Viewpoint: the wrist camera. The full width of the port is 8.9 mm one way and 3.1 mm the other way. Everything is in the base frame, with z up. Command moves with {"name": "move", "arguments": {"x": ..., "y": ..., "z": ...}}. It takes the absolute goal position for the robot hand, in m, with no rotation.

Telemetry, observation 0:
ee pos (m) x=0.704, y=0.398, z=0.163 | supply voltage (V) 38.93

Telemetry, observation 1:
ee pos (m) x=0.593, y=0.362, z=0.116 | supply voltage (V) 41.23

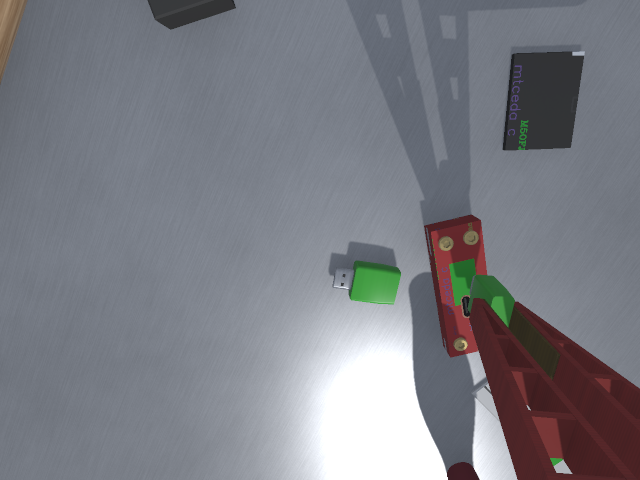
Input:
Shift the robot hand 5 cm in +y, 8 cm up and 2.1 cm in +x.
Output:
{"name": "move", "arguments": {"x": 0.614, "y": 0.412, "z": 0.196}}
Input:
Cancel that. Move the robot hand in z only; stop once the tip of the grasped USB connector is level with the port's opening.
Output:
{"name": "move", "arguments": {"x": 0.593, "y": 0.362, "z": 0.114}}
